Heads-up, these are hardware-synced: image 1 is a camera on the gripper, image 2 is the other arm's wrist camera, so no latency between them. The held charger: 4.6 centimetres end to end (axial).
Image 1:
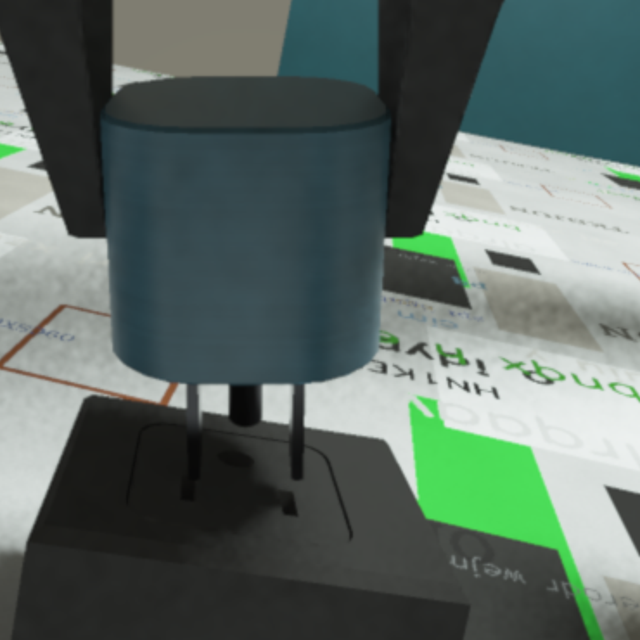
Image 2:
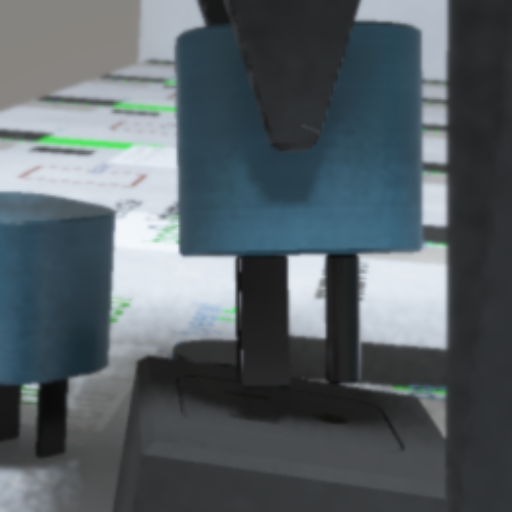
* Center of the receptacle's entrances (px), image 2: [287, 412]
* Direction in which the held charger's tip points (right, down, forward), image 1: [0.00, 0.95, 0.30]
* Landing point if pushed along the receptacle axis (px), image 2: [294, 414]
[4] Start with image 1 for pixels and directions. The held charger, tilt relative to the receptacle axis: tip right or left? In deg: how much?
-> Right, 9°
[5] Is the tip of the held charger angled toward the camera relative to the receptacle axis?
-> No
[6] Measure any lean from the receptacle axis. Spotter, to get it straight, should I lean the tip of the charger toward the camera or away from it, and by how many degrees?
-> Toward the camera, 11°
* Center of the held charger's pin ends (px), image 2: [300, 384]
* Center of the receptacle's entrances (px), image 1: [237, 477]
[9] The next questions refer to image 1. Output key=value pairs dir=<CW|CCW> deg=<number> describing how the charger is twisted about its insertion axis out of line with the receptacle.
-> dir=CW deg=2
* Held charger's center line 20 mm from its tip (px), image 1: [245, 305]
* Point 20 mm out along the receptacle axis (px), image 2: [314, 269]
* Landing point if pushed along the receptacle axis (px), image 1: [239, 474]
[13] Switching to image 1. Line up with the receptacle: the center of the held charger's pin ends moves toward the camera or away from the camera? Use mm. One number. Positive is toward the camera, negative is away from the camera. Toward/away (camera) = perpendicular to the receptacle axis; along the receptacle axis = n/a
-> 1.0
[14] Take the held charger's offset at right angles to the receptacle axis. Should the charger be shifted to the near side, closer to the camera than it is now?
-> Yes
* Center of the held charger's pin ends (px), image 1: [245, 444]
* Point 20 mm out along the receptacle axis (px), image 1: [264, 331]
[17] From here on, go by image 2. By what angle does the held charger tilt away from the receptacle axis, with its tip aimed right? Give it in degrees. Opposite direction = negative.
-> 12
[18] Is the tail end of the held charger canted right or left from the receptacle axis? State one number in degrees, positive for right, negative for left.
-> -12
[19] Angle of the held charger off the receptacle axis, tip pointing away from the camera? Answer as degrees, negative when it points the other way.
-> -9
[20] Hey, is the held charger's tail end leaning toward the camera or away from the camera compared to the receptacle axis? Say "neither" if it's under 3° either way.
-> Away
